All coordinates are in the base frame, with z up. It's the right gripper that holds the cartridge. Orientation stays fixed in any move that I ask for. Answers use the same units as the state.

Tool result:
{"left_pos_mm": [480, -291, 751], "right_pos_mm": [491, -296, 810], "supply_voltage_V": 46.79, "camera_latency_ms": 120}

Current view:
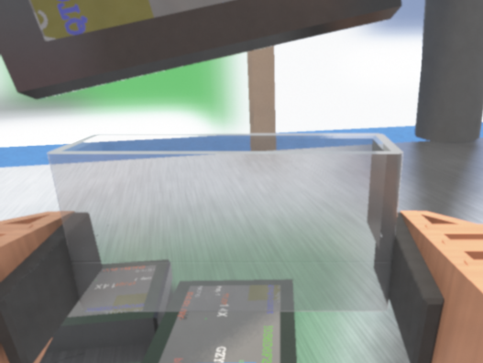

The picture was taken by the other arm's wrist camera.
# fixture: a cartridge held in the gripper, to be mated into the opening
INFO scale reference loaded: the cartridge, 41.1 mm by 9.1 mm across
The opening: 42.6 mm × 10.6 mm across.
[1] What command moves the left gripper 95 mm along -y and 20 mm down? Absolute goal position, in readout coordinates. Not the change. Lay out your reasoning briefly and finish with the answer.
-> Now at [480, -291, 751]
Move by [0, -95, -20]
x: 480 + 0 = 480
y: -291 - 95 = -386
z: 751 - 20 = 731
Final answer: [480, -386, 731]
